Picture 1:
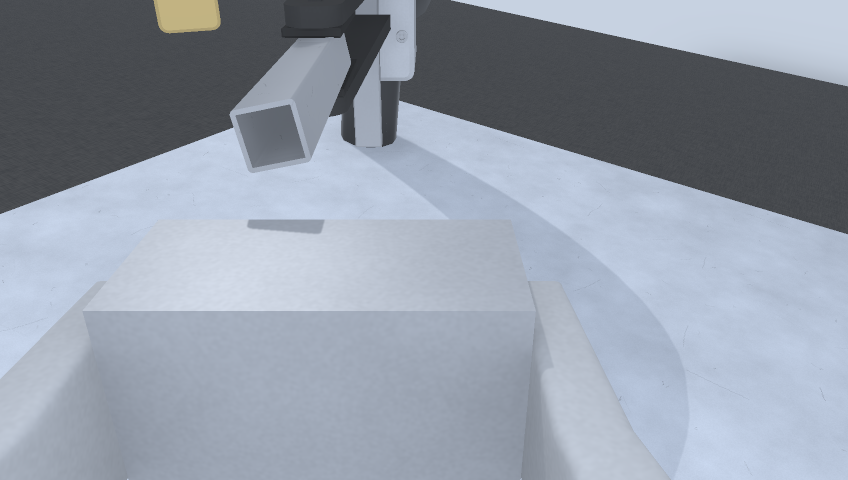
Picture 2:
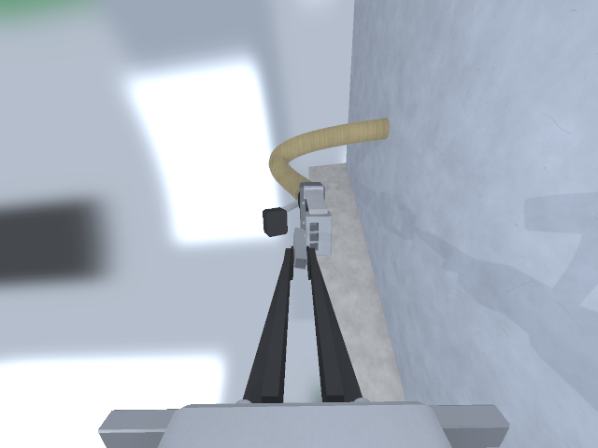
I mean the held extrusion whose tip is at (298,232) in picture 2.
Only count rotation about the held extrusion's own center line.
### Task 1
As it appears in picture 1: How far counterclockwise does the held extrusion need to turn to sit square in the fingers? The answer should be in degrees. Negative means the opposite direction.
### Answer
-11.2
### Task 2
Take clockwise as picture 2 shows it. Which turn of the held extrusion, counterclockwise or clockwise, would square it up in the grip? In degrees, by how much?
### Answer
counterclockwise, 11.2 degrees
